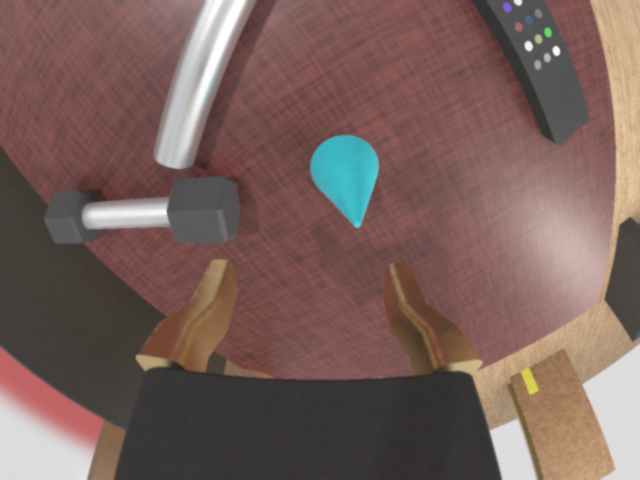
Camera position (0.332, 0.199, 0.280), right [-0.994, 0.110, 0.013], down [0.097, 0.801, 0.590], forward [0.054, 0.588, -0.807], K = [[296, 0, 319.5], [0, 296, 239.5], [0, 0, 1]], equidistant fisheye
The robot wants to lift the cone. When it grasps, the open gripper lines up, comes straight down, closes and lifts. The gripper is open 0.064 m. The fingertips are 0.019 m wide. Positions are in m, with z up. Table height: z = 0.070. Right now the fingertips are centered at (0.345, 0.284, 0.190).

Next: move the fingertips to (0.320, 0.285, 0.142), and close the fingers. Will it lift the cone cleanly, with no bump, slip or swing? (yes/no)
yes

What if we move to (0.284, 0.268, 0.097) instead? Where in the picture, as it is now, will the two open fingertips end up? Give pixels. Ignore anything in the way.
(353, 150) and (444, 157)

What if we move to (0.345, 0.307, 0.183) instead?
(251, 300) and (380, 302)

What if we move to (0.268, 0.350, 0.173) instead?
(398, 323) and (485, 317)

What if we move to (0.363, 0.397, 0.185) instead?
(261, 385) and (350, 387)

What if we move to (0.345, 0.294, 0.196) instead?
(239, 301) and (386, 303)

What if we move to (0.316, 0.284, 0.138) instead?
(305, 208) and (416, 211)

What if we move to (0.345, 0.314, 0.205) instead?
(249, 345) and (387, 347)

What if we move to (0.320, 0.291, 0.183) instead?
(295, 273) and (432, 273)
